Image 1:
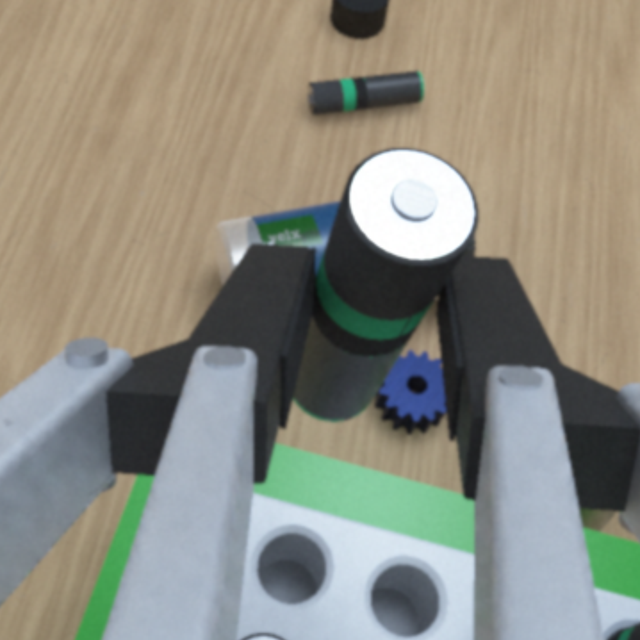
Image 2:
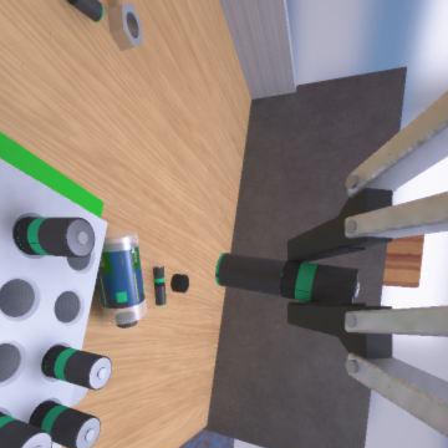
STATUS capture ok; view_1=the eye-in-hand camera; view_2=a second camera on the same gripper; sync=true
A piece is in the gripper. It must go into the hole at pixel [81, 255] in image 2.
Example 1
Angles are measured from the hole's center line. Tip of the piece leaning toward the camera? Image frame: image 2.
No

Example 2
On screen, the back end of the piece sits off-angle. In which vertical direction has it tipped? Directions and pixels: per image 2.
Down

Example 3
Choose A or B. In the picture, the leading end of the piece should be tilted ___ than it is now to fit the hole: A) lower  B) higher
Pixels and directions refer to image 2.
A

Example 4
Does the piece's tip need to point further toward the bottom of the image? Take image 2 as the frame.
Yes

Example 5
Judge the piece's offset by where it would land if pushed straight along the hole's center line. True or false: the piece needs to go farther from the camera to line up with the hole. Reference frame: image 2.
False

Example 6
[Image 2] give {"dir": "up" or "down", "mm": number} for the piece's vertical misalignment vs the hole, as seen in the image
{"dir": "down", "mm": 2.4}

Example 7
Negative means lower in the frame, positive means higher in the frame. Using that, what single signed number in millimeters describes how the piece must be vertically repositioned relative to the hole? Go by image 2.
+2.4 mm
